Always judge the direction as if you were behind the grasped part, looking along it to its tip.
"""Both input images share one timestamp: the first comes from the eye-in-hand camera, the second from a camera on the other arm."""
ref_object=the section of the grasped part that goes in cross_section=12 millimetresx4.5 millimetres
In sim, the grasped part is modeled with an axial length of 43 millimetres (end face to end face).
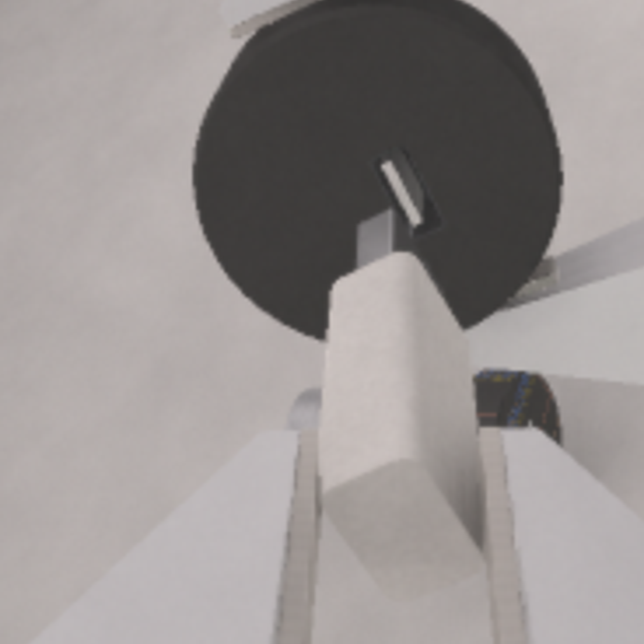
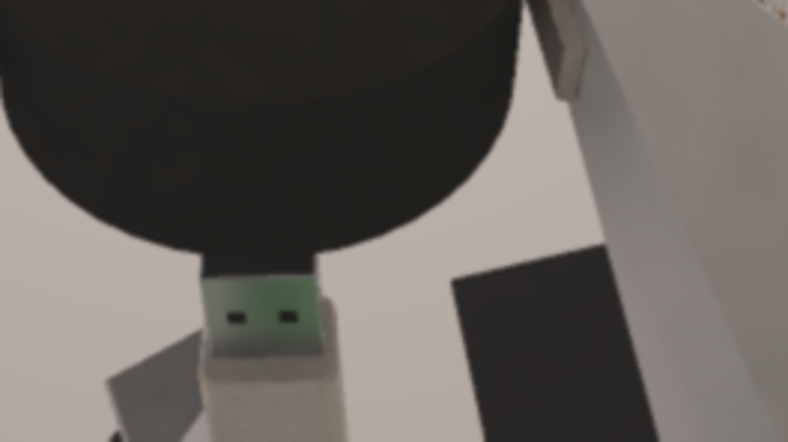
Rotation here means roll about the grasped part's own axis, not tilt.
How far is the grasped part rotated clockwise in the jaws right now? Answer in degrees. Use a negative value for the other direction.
-28
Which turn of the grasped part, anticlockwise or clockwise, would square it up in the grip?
clockwise
